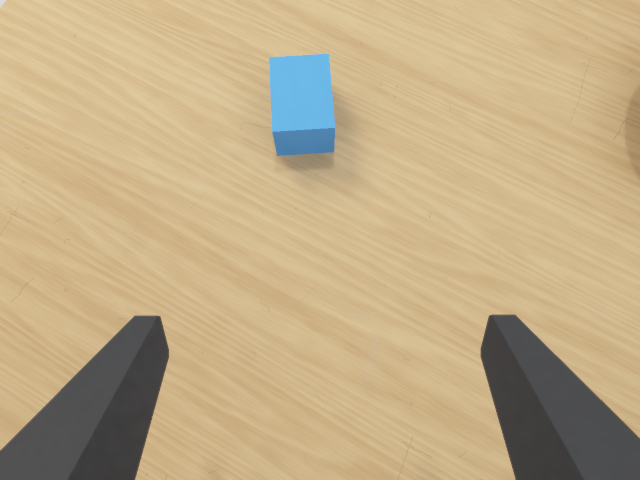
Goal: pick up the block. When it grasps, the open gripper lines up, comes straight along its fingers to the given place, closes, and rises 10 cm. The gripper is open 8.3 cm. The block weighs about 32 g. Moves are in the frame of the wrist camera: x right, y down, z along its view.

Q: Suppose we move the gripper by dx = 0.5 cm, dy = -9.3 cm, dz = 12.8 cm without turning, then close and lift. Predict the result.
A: It's held firmly, and lifts cleanly.

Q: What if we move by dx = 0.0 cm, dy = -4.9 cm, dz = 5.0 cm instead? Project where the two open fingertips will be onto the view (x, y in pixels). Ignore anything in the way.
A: [209, 173] and [438, 172]

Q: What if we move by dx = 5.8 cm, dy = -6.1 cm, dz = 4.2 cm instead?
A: [370, 135] and [609, 134]

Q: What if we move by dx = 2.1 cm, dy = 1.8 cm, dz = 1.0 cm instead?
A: [251, 390] and [548, 390]

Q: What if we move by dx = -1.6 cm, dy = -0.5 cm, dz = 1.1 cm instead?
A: [119, 307] and [412, 306]

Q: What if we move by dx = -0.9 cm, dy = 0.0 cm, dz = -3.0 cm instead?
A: [72, 362] and [491, 361]

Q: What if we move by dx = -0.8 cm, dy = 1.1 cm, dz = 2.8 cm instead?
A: [168, 349] and [428, 348]

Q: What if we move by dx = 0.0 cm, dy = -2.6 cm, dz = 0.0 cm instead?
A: [164, 234] and [484, 233]

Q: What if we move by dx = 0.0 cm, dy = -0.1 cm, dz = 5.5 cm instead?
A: [212, 302] and [434, 301]
